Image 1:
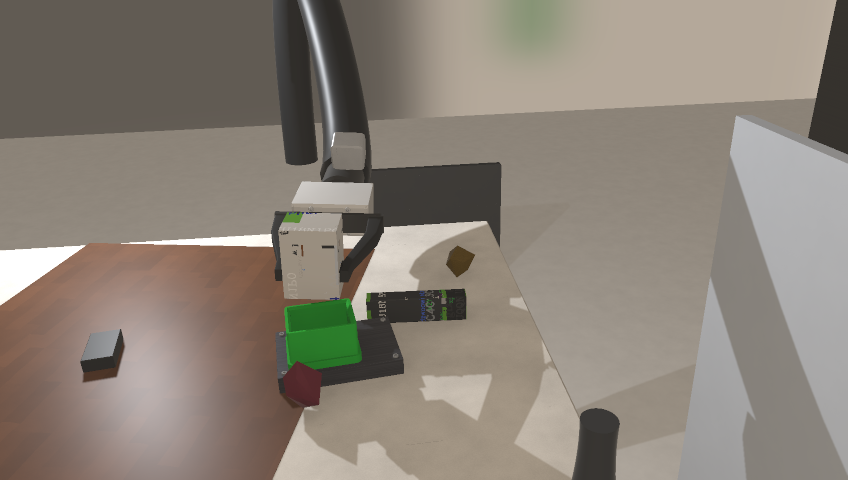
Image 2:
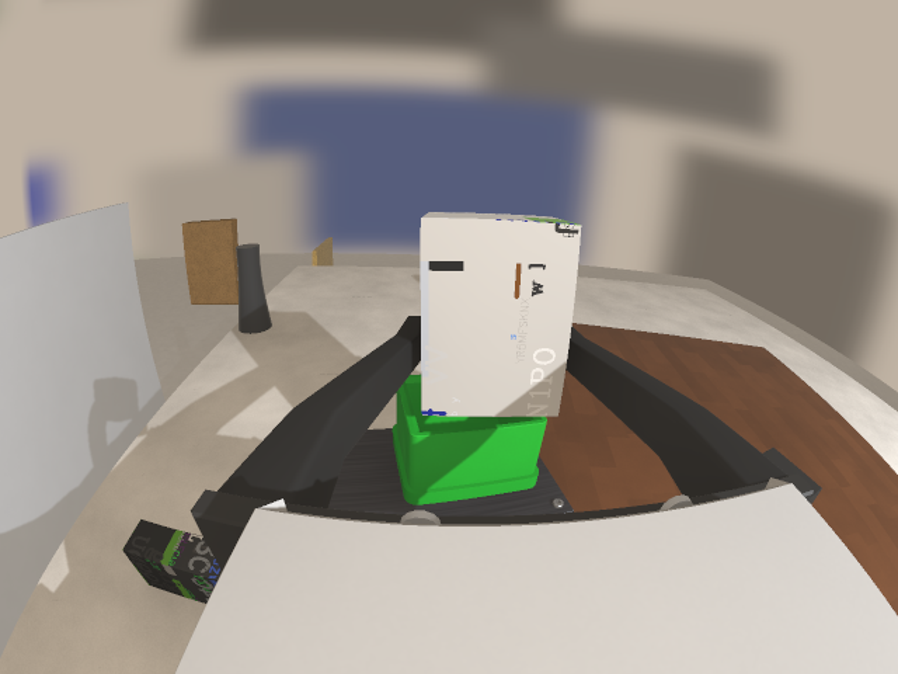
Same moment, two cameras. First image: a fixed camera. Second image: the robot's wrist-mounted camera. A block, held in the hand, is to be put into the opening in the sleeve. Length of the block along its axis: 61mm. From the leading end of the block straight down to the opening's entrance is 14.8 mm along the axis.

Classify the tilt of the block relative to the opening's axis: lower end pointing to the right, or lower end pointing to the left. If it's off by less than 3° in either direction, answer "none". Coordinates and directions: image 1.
none

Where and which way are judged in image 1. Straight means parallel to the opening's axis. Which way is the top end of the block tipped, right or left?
It's tipped right.

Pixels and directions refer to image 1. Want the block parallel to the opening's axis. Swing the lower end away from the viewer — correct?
No

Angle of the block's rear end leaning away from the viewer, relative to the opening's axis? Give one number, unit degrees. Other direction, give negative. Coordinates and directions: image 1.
-3.5

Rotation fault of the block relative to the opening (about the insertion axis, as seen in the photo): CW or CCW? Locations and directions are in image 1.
CW

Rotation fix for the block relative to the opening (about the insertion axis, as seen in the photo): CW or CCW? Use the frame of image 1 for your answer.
CCW

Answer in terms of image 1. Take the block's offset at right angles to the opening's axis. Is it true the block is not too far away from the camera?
No

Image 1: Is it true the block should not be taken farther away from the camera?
Yes
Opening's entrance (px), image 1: [319, 315]
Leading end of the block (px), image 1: [315, 288]
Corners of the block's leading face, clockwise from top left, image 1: [292, 277], [344, 278], [339, 300], [284, 298]
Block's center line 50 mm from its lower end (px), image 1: [311, 234]
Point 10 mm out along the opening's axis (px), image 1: [318, 304]
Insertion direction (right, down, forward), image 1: [0.03, 0.92, 0.40]
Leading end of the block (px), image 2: [487, 391]
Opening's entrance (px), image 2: [467, 397]
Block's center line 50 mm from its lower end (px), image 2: [494, 251]
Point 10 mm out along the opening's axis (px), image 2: [470, 377]
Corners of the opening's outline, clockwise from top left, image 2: [406, 379], [504, 373], [536, 417], [420, 428]
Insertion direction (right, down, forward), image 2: [-0.07, 0.91, 0.40]
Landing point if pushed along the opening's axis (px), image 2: [482, 424]
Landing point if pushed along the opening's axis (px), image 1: [317, 304]

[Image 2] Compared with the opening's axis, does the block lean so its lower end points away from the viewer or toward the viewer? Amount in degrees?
Toward, 2.6°

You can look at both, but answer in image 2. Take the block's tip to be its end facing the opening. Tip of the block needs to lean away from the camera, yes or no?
Yes

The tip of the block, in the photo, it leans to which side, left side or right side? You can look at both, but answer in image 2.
right

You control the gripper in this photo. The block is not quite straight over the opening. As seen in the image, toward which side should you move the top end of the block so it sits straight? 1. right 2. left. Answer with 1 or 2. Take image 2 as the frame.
1
